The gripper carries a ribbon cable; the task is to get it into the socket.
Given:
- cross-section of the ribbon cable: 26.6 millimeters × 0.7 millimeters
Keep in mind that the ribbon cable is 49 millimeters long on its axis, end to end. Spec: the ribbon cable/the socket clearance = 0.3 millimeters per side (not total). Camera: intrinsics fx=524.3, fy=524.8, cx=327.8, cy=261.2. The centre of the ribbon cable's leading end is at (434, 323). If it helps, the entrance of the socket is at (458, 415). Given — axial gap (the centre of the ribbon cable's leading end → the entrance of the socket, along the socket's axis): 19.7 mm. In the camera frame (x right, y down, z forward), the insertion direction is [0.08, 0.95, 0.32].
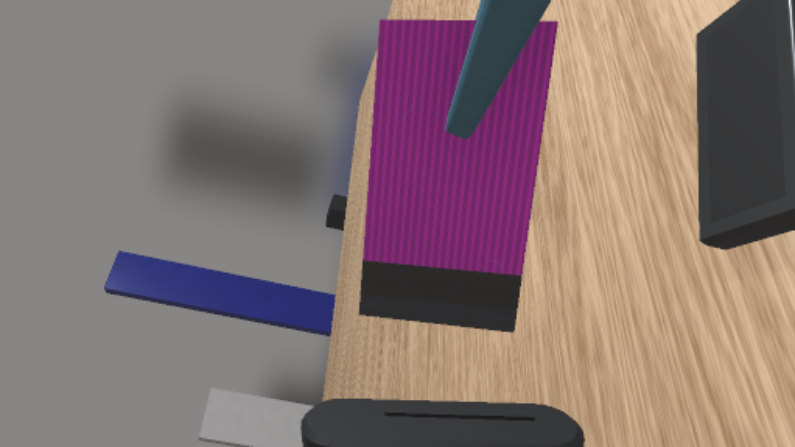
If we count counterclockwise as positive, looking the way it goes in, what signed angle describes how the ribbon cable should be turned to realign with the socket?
2°

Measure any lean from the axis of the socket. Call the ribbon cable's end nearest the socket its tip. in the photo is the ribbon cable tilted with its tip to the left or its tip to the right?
left

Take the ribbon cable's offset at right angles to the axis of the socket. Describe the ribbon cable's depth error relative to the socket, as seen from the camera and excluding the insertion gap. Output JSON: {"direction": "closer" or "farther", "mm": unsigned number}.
{"direction": "closer", "mm": 1.4}

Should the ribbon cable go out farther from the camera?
Yes

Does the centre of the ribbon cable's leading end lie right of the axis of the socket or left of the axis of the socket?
left

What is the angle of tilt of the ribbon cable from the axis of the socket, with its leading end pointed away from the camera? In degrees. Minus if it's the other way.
-7
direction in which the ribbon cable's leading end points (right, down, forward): [-0.05, 0.97, 0.23]
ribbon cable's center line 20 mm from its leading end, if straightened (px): (432, 211)
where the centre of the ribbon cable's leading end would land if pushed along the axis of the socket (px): (436, 418)
